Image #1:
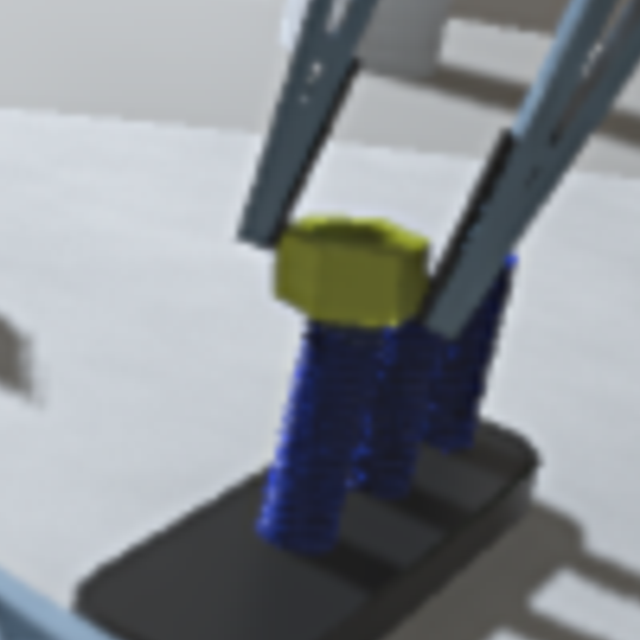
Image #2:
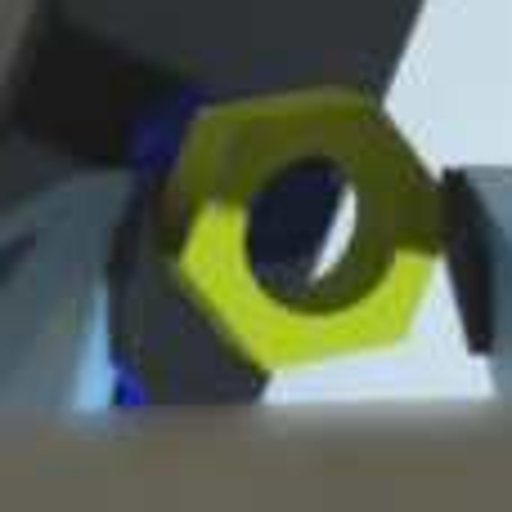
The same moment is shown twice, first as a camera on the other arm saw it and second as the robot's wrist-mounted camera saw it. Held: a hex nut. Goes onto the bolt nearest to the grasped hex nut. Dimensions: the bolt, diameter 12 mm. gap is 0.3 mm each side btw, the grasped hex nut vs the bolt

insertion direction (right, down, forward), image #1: [-0.16, 0.89, 0.42]
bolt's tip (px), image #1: x=345, y=321
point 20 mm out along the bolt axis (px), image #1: x=374, y=188
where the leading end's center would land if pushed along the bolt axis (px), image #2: x=273, y=209
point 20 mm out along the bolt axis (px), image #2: x=330, y=235
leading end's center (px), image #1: x=347, y=303
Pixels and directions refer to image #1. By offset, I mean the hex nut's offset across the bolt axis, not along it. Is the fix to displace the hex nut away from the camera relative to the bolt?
No
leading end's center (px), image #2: x=280, y=214
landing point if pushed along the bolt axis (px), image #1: x=344, y=318
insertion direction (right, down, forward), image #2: [-0.36, -0.07, 0.93]
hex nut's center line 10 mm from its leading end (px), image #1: x=355, y=235
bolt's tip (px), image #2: x=270, y=199
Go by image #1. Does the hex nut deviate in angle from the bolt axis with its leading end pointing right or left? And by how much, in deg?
right, 6°
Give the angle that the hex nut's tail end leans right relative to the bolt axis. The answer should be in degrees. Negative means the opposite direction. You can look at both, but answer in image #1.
-6
